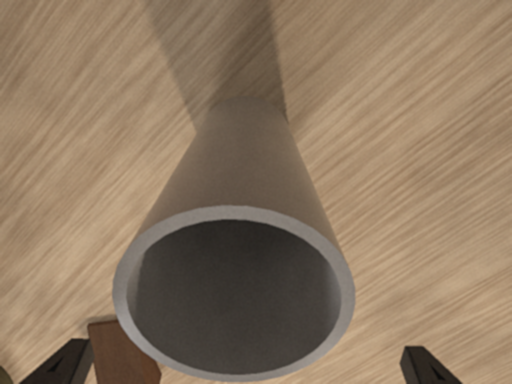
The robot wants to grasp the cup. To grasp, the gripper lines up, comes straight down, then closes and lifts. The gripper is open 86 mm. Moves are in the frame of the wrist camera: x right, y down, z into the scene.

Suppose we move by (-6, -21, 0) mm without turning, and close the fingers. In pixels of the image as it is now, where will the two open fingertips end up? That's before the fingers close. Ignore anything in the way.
(71, 271) and (380, 278)

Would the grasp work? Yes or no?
Yes
